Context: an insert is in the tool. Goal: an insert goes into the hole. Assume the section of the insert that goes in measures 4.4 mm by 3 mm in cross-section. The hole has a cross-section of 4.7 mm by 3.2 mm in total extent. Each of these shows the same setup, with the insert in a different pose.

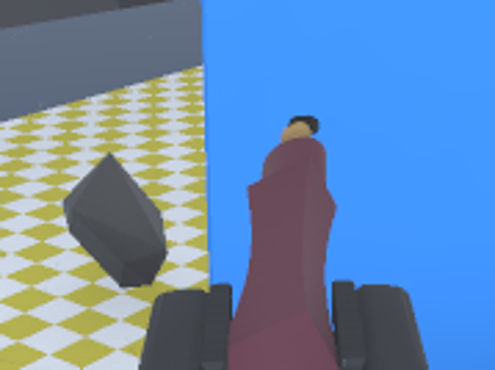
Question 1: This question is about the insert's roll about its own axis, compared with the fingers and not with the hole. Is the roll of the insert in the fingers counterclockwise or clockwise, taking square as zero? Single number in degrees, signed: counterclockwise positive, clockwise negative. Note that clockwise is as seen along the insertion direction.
26.3
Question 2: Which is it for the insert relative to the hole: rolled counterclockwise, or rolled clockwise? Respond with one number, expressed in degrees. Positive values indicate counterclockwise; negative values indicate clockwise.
26.3
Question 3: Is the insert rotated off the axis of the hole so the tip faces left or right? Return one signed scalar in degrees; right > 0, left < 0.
1.3
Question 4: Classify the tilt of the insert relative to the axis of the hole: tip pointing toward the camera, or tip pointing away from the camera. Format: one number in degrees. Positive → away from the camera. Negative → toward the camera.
-0.7
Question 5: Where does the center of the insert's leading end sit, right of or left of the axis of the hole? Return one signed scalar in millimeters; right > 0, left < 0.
-1
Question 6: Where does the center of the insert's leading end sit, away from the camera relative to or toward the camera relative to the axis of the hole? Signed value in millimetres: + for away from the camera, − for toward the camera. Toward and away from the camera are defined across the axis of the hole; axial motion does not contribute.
-2
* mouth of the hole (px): [303, 125]
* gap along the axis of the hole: 11 mm

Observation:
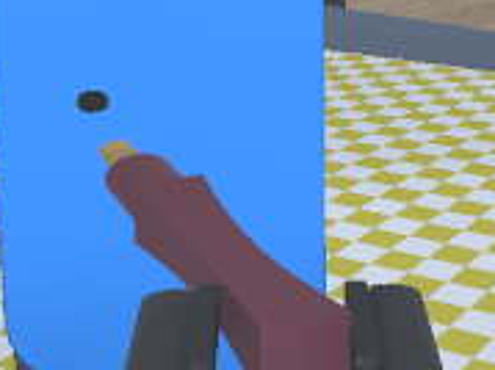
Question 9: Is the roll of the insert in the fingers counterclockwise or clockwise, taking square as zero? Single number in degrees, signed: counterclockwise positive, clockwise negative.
0.1
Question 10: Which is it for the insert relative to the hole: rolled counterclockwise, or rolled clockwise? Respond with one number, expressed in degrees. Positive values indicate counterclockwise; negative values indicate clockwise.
0.0
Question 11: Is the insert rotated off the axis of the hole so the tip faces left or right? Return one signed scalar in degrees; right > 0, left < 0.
-16.3
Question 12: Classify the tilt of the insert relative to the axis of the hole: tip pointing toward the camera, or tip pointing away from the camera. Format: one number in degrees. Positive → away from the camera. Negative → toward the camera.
3.7
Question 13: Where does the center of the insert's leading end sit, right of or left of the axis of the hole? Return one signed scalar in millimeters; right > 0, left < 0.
4
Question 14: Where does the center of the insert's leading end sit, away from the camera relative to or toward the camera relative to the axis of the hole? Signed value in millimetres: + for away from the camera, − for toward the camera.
2
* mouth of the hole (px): [92, 101]
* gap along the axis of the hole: 16 mm

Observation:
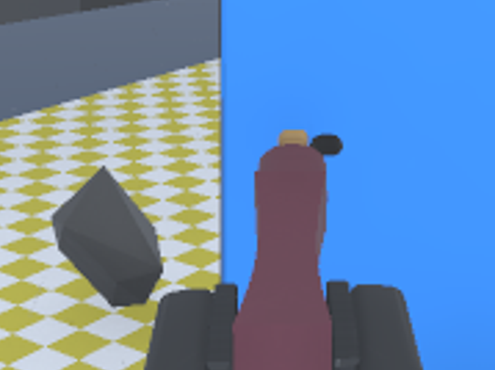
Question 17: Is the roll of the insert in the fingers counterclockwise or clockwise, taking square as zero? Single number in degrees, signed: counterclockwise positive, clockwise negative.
0.0
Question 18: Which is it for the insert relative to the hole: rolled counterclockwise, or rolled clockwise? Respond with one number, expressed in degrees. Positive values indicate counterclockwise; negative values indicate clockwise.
1.1
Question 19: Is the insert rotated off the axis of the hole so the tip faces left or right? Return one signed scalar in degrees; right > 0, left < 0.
3.0
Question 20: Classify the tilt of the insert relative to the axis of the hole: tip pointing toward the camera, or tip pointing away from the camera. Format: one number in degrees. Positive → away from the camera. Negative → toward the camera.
0.7
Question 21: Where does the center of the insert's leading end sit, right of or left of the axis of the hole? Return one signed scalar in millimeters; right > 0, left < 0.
-5
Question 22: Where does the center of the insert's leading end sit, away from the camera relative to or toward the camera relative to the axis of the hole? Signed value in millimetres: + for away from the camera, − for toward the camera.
-3
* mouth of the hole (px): [326, 145]
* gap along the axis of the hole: 2 mm

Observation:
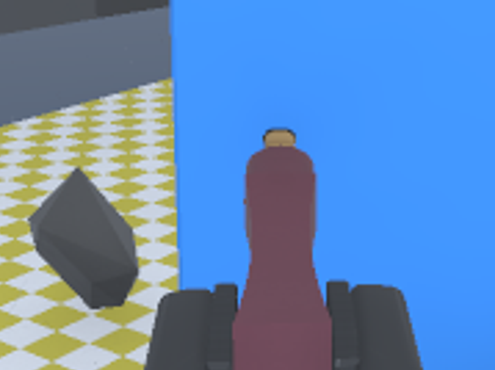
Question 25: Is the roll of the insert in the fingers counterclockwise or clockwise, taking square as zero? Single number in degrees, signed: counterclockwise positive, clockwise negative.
0.0
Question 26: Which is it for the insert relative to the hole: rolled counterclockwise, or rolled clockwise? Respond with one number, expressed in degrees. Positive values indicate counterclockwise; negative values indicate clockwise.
0.0
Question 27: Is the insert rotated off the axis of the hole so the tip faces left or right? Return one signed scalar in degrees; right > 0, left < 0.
0.0
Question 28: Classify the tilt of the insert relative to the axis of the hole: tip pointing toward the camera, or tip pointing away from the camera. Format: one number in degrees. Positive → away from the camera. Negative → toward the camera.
0.0
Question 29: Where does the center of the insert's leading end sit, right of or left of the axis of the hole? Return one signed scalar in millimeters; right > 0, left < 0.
0
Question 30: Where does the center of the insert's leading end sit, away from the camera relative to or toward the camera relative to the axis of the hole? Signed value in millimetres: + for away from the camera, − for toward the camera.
0
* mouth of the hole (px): [279, 139]
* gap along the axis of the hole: 1 mm

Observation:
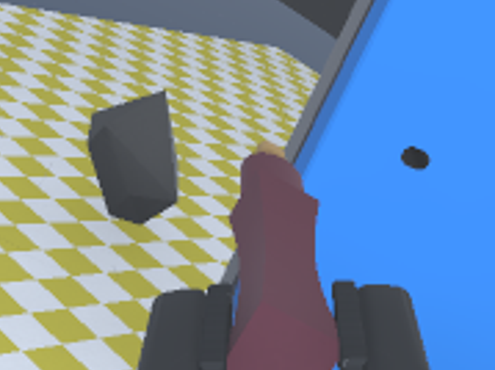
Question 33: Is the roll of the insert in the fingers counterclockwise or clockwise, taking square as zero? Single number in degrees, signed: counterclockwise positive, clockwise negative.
-31.1
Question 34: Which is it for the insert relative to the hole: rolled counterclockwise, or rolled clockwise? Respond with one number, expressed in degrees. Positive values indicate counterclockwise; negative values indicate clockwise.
-5.2
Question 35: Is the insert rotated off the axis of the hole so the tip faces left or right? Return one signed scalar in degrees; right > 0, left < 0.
-1.5
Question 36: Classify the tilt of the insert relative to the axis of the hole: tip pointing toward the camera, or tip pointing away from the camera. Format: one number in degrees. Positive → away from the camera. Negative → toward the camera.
1.6
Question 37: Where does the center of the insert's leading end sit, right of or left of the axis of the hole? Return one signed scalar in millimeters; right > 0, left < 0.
-22
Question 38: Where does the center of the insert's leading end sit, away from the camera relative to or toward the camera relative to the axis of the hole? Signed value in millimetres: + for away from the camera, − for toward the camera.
-11
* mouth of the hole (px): [415, 158]
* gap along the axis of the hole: 19 mm

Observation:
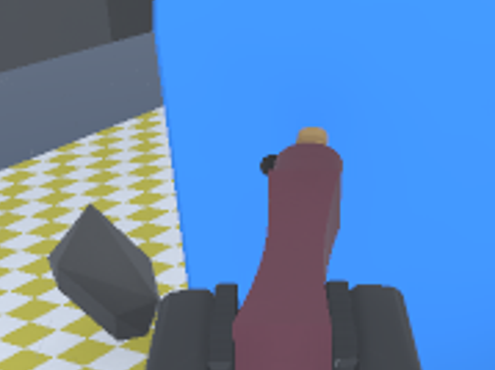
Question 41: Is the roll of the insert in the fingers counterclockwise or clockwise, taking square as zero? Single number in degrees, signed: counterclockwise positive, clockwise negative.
0.0
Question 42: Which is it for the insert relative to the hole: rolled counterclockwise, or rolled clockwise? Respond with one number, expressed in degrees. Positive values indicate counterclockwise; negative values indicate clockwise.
-5.4
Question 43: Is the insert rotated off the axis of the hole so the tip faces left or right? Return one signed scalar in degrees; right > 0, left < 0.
4.1
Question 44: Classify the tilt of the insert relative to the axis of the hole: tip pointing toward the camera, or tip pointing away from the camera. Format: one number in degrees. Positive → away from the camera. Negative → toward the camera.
-0.4
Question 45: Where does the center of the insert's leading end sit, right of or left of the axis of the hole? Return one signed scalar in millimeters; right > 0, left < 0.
5
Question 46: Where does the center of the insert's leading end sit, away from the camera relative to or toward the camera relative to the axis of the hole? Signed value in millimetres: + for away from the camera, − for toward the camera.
-5
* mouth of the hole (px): [276, 165]
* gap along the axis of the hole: 2 mm

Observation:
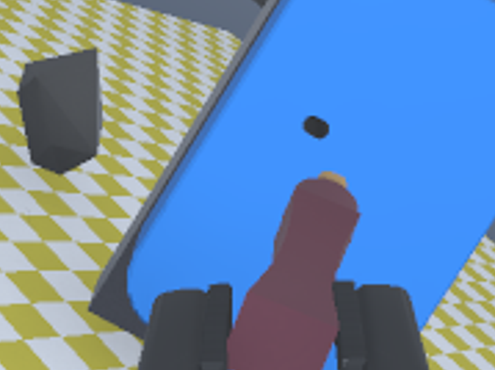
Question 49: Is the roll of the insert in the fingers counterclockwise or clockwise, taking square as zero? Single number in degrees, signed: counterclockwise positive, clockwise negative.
-22.4
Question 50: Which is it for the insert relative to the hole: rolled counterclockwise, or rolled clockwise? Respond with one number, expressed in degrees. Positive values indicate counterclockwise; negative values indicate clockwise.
9.8
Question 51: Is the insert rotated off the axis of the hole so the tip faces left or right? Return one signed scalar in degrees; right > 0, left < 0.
5.9
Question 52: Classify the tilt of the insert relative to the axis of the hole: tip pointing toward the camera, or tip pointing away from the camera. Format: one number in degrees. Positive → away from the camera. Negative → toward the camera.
7.2
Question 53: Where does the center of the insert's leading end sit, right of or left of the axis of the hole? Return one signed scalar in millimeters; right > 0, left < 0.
1
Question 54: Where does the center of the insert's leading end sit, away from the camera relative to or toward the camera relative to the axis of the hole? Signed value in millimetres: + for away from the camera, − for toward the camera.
-1
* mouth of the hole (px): [316, 127]
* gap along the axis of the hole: 32 mm

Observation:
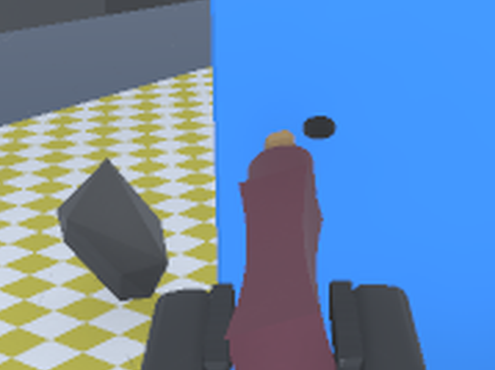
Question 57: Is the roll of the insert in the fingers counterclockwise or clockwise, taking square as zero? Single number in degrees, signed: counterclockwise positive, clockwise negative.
14.9
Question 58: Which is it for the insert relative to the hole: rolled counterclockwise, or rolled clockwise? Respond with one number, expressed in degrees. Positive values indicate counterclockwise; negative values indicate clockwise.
14.9
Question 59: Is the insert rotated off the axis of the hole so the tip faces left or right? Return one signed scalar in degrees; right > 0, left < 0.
0.0
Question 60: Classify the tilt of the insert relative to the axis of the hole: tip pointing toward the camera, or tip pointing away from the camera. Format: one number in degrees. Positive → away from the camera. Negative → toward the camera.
0.0
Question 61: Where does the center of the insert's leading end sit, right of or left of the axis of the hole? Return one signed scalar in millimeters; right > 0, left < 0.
-6
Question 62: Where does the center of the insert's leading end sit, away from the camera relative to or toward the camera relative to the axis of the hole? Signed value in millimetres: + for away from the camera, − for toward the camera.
1
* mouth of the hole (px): [319, 127]
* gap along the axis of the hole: 1 mm
